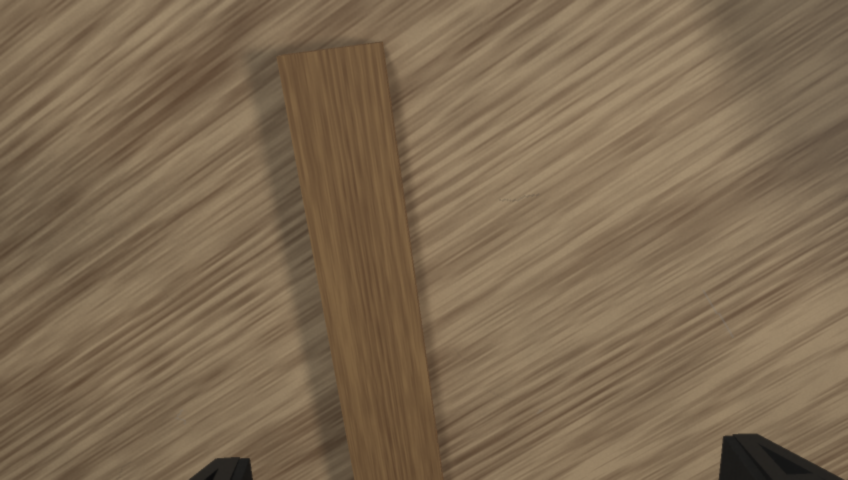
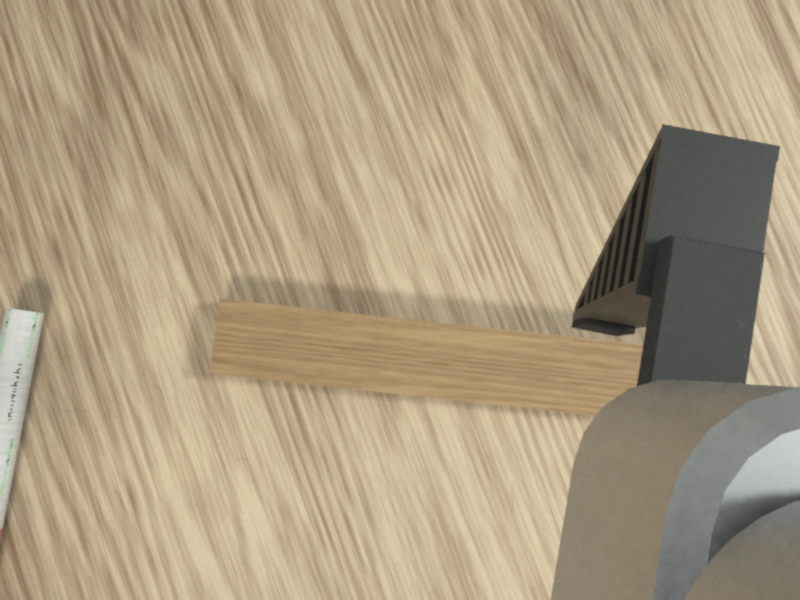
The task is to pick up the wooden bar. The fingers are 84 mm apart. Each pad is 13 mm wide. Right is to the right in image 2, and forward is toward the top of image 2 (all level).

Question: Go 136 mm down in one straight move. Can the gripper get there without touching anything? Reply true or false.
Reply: false
